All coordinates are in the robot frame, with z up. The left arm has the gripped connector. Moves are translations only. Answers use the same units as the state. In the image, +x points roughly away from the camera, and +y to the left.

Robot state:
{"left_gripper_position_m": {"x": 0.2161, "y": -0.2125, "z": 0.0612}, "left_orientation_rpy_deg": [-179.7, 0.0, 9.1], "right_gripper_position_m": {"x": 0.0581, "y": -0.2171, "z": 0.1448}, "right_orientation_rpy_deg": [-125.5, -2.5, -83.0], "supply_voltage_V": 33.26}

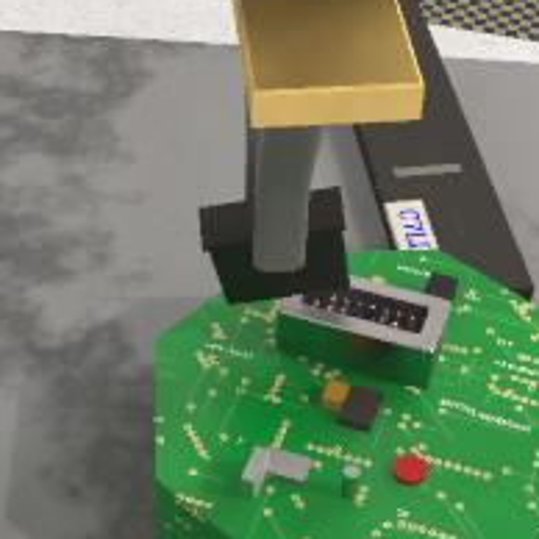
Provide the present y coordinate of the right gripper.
-0.2171
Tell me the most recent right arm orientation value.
[-125.5, -2.5, -83.0]
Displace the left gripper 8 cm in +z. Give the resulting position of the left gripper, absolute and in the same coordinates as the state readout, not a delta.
{"x": 0.2161, "y": -0.2125, "z": 0.1412}
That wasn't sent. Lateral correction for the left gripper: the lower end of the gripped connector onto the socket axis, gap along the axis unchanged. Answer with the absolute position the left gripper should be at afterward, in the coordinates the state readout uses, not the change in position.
{"x": 0.2151, "y": -0.2299, "z": 0.0612}
